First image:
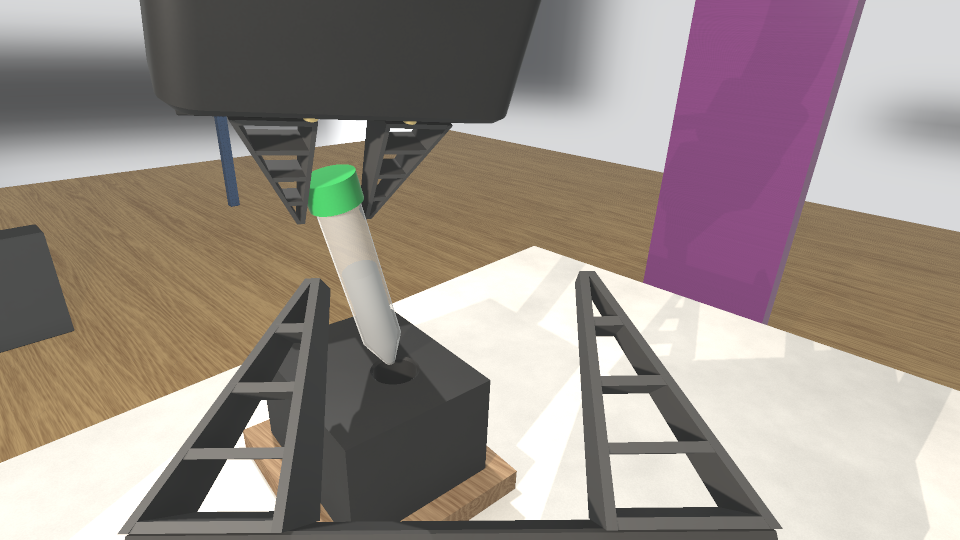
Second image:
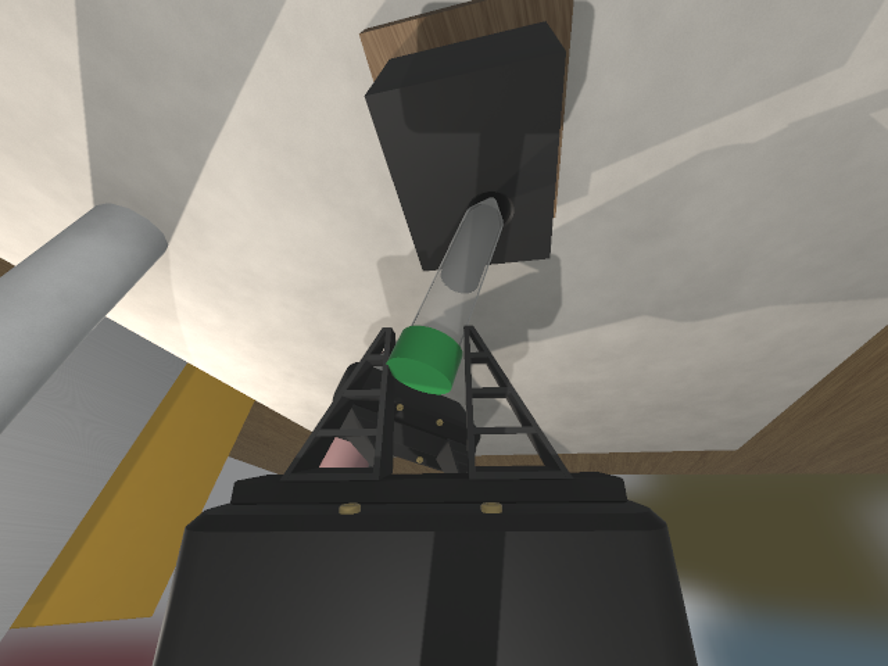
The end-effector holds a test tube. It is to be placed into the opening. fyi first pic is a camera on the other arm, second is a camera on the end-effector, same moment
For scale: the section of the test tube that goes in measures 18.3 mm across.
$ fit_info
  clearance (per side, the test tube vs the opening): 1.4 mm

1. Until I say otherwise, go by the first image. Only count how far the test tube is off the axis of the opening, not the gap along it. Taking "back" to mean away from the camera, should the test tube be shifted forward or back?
forward

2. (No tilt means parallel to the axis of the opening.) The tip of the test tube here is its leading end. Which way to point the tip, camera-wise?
Toward the camera.

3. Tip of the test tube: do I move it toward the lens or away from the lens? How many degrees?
Toward the lens, 7°

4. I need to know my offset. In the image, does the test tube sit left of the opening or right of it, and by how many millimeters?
Left of it, 2.1 mm

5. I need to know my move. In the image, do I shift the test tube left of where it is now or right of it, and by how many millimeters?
Right of it, 2.1 mm
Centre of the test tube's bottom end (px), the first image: (390, 361)
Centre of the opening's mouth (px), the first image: (395, 369)
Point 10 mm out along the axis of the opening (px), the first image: (394, 351)
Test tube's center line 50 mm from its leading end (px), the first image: (362, 278)
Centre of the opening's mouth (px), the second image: (490, 212)
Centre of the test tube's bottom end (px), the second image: (491, 201)
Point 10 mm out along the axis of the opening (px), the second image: (490, 224)
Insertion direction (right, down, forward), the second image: [0.07, -0.78, 0.62]
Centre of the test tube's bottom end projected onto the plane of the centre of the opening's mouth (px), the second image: (491, 201)
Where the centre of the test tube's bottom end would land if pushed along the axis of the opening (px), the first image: (390, 362)
